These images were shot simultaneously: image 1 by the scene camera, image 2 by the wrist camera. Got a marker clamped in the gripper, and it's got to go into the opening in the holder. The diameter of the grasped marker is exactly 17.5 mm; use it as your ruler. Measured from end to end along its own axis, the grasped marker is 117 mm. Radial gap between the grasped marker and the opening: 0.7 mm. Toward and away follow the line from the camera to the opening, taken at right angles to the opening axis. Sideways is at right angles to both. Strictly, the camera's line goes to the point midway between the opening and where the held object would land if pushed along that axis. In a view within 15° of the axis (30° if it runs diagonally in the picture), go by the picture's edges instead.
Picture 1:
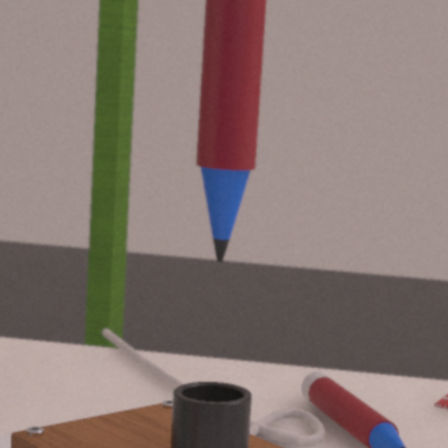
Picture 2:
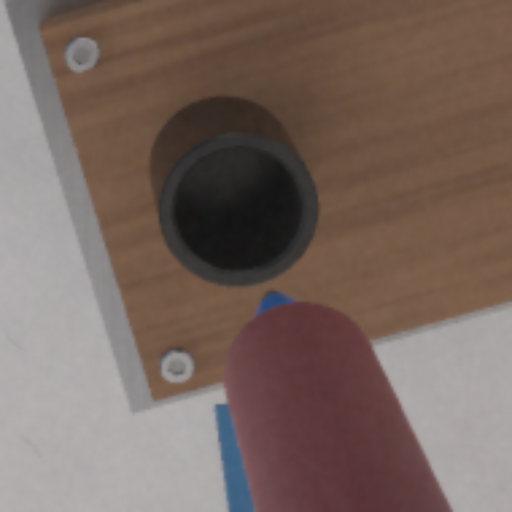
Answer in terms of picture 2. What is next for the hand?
It's lined up and straight, so push it straight in.
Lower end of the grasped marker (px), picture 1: [219, 261]
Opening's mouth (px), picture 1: [212, 392]
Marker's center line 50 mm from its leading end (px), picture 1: [230, 92]
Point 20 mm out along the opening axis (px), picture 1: [216, 327]
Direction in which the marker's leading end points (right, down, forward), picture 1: [-0.08, 0.99, 0.15]
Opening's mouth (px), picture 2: [238, 211]
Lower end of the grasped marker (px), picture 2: [271, 295]
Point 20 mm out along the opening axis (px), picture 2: [253, 251]
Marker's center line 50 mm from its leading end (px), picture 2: [328, 451]
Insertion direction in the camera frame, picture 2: [0.02, -0.21, 0.98]
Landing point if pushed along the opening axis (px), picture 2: [238, 209]
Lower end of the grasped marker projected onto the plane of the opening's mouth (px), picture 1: [211, 392]
